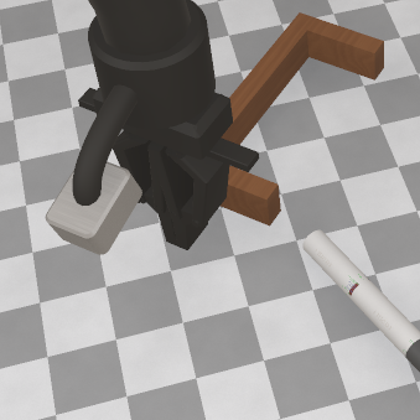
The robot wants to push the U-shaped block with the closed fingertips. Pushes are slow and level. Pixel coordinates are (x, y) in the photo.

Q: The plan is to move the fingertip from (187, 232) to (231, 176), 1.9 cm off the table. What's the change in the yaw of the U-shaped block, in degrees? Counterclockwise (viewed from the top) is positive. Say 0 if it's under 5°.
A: 0
